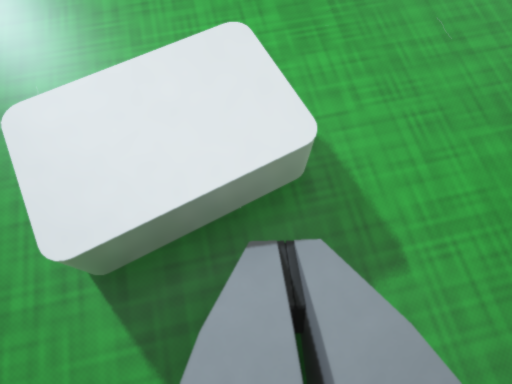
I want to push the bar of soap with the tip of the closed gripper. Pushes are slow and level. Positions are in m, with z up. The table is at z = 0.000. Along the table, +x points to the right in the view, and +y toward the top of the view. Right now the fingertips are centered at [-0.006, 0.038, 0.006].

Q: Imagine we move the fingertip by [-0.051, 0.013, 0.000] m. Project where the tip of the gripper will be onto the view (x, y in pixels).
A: [117, 211]

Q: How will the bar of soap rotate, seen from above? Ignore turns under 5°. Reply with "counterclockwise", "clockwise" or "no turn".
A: clockwise

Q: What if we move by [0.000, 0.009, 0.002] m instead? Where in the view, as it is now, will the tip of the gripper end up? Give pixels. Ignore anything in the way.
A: [283, 221]
